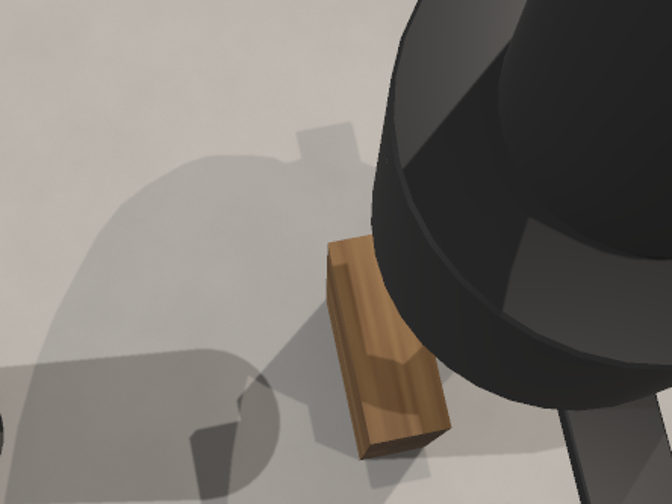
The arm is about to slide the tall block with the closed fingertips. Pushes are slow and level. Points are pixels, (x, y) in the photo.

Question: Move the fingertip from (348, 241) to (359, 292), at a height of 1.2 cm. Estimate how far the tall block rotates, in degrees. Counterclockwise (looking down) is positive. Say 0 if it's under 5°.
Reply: 0

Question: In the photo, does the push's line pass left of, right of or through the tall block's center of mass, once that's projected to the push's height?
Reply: Through it

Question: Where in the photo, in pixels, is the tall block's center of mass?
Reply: (380, 355)

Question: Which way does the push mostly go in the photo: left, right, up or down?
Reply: down
